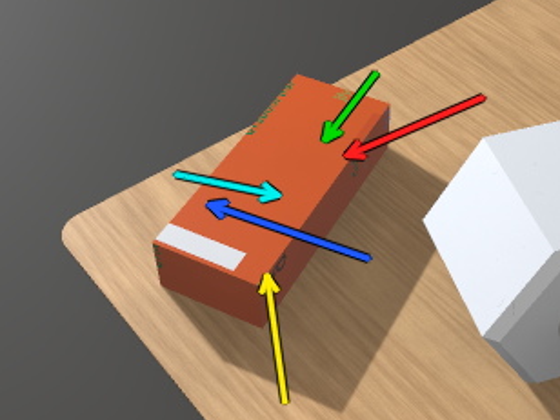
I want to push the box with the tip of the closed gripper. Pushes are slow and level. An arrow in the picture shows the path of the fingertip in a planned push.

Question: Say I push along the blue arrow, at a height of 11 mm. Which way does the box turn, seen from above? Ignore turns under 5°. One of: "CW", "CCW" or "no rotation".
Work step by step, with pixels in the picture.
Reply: The push goes from [367, 258] to [209, 204].
In the picture, it goes mostly left.
The center of mass is at [281, 190].
The push's line passes below the center of mass.
Pushing left, below the center of mass, turns it clockwise.
Answer: CW
